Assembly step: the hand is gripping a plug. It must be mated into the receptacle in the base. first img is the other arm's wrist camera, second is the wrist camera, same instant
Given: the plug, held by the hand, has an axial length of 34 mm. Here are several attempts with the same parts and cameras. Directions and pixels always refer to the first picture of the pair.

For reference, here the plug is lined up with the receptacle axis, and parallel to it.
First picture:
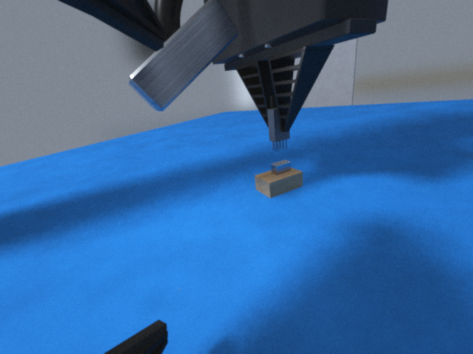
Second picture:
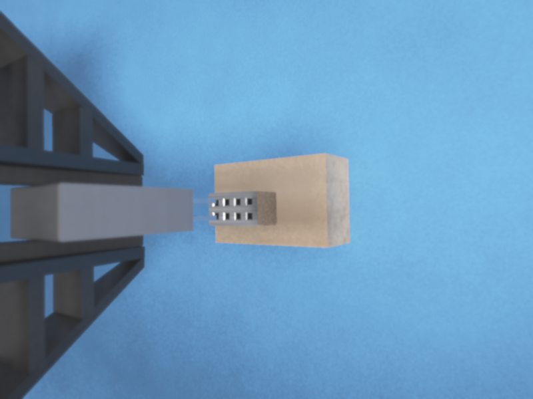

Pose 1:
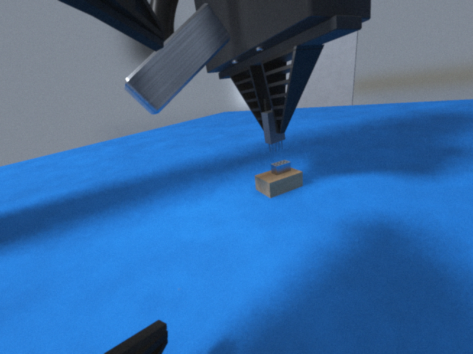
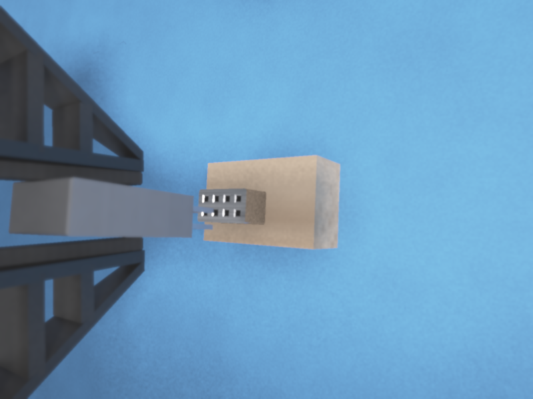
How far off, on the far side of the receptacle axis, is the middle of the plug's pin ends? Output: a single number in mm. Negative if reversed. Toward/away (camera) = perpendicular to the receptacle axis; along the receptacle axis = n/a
2
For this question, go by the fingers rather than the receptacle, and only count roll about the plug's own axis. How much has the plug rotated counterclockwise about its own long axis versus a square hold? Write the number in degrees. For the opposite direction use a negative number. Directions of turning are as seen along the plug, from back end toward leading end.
-0.3
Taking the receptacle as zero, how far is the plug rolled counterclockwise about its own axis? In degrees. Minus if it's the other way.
1.6
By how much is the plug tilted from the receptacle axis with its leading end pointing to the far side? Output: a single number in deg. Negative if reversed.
3.2
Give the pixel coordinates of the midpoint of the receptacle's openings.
(280, 162)
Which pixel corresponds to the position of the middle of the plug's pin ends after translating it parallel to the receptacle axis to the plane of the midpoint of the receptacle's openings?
(276, 162)
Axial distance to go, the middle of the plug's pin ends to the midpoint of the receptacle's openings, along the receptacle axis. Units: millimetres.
11 mm

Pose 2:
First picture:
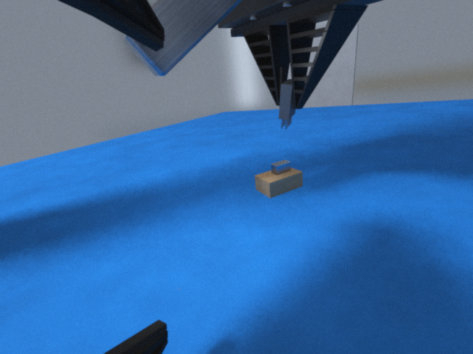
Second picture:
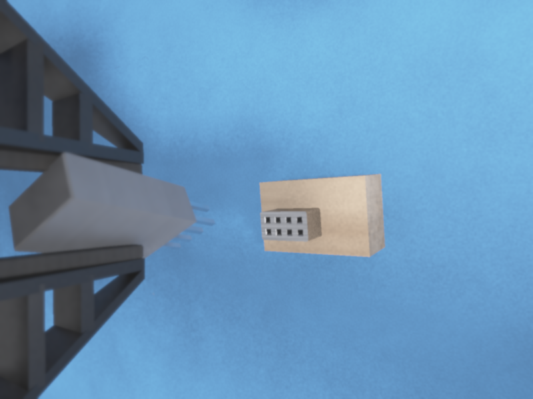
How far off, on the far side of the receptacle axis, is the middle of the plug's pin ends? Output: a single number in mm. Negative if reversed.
-1
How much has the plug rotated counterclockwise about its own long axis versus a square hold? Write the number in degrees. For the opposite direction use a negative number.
30.6
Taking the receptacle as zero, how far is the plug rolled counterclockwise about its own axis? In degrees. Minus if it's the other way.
30.8
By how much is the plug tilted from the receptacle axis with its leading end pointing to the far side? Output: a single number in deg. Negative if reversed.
14.1
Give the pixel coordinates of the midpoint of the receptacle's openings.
(280, 162)
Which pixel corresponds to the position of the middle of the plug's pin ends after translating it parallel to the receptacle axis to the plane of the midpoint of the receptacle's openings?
(287, 163)
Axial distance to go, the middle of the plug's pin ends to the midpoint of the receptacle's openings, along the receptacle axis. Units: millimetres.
31 mm

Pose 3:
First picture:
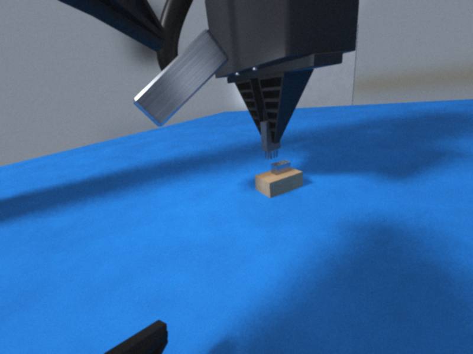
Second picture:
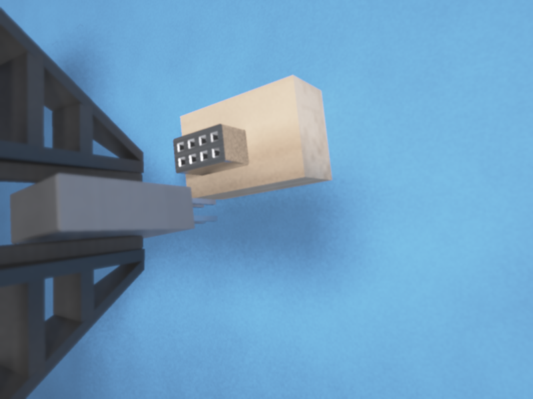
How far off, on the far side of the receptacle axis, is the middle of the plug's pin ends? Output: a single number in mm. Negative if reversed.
12
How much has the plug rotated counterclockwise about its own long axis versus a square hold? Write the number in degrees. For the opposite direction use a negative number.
8.9
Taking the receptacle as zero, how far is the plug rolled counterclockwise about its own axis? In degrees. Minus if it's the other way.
2.8
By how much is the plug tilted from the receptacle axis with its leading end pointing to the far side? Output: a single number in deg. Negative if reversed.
1.6
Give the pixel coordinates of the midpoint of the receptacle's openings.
(280, 162)
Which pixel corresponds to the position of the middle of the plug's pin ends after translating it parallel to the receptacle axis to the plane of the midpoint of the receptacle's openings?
(271, 159)
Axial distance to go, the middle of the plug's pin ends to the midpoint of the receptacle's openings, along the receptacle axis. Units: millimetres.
1 mm

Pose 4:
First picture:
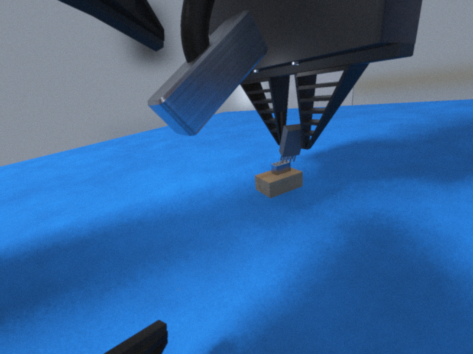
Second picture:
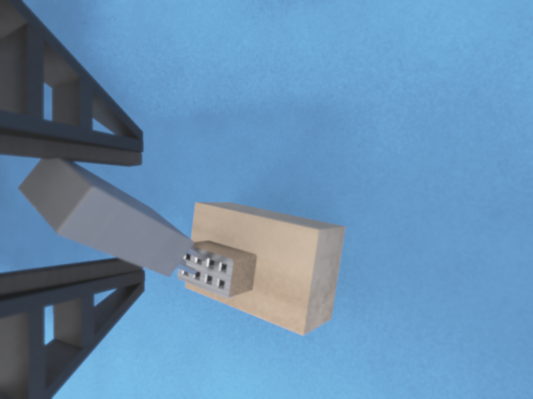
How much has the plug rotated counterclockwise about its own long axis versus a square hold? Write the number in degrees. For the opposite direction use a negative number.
-29.6
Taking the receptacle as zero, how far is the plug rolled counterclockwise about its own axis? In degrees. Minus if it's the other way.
-17.1
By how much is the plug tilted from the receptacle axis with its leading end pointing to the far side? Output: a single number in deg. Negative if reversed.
22.1
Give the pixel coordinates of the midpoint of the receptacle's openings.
(280, 162)
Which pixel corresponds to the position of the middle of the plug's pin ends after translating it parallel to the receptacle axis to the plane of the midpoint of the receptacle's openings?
(287, 162)
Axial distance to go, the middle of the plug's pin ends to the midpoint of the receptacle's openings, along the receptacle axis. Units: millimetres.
1 mm

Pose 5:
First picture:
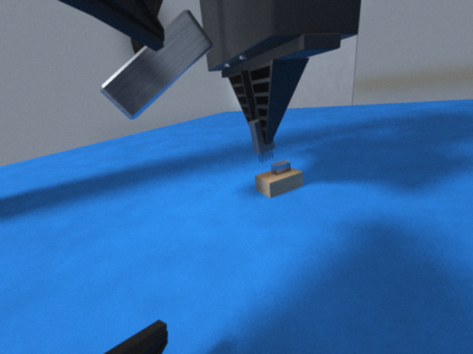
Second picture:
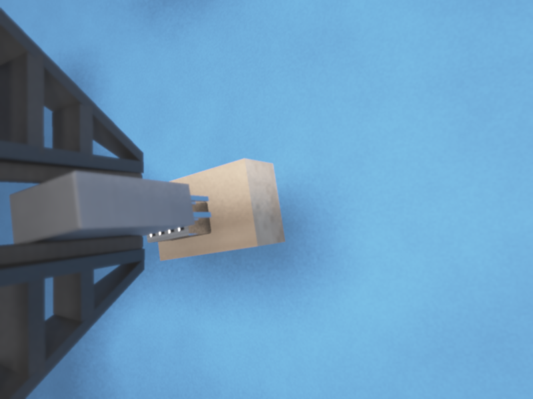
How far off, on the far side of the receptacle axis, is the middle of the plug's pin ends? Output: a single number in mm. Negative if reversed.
-9
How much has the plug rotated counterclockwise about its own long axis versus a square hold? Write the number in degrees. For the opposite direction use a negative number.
10.5
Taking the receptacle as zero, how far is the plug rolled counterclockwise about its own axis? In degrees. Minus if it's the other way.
1.4
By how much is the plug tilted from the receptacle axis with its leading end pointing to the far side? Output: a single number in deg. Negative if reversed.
3.7
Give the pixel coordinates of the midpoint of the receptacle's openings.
(280, 162)
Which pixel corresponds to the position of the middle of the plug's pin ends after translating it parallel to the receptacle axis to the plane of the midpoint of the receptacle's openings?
(266, 167)
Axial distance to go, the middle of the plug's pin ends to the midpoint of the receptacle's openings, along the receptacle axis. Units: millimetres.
7 mm
